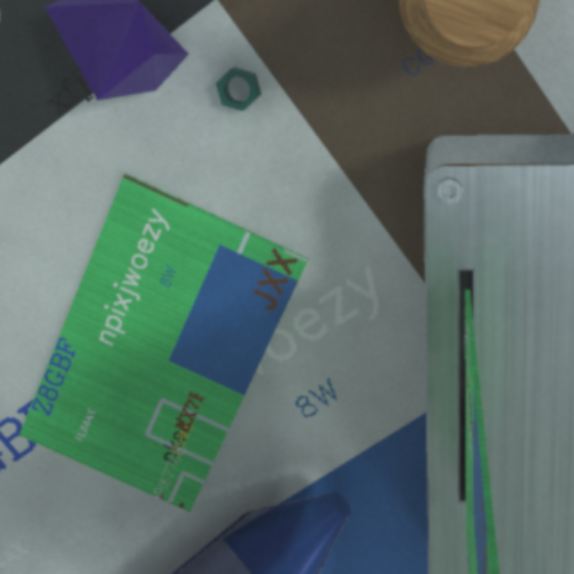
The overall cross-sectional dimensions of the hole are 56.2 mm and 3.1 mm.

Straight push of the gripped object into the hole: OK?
Yes. It's lined up and straight, so guide it straight in.
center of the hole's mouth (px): [466, 390]
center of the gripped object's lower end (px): [467, 409]
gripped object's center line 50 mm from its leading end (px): [478, 567]
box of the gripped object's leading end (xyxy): [465, 296, 469, 515]
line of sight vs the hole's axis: 27°
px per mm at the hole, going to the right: 4.5
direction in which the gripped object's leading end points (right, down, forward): [0.06, -0.21, 0.98]
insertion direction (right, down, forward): [0.06, -0.21, 0.98]
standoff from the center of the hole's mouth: 8.6 mm
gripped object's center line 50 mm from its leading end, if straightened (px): [478, 567]
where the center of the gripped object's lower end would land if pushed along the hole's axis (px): [466, 390]
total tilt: 0°
